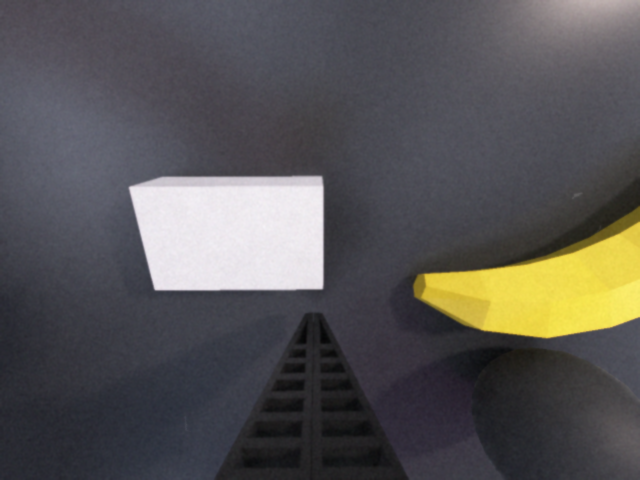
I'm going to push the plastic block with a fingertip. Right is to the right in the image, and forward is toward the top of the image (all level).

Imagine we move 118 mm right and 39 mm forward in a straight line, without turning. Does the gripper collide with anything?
Yes
